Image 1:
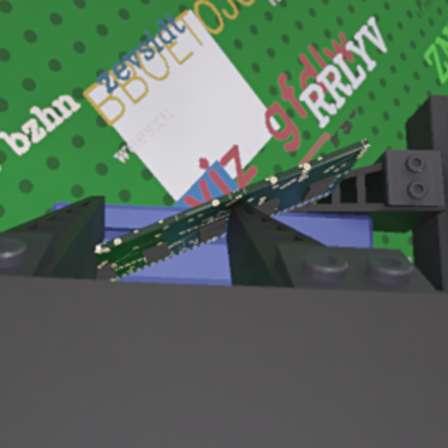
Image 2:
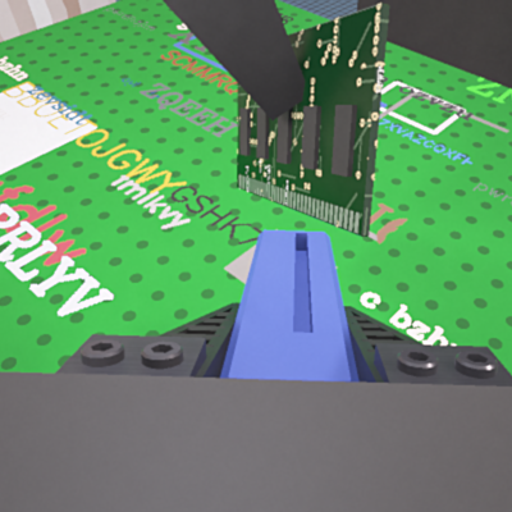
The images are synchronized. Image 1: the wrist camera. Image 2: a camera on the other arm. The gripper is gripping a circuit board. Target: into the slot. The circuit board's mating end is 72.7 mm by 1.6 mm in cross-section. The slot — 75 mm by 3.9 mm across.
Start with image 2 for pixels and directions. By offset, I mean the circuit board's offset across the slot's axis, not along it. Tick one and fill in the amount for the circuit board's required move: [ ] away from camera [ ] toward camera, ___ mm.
Away from camera, 5 mm
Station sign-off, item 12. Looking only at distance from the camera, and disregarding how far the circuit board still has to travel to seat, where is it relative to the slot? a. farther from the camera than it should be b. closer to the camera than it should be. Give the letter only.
b
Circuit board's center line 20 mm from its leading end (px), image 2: (289, 117)
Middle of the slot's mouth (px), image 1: (187, 236)
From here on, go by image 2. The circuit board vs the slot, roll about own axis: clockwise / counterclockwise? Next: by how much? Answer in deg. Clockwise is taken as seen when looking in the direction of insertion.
24° counterclockwise
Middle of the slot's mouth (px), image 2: (302, 270)
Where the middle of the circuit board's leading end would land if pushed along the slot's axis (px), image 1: (202, 251)
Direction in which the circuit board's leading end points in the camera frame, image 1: [0.03, 0.26, 0.97]
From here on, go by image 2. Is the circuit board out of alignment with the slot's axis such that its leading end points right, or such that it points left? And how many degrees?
1° left
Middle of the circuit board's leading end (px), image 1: (206, 240)
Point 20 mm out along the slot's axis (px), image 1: (190, 222)
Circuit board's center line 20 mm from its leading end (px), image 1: (207, 223)
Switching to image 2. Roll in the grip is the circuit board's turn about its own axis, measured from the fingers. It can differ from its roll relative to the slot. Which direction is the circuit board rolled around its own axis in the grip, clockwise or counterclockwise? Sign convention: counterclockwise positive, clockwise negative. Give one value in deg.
24
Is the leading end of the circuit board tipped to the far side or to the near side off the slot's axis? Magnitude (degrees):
4° to the near side
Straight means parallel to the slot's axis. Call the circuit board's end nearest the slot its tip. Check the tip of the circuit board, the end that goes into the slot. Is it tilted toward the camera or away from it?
Toward the camera
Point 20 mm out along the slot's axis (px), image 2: (305, 192)
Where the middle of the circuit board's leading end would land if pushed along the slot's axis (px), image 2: (284, 275)
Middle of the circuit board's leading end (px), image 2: (286, 206)
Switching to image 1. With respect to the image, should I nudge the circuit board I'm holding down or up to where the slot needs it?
up
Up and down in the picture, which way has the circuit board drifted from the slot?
Down
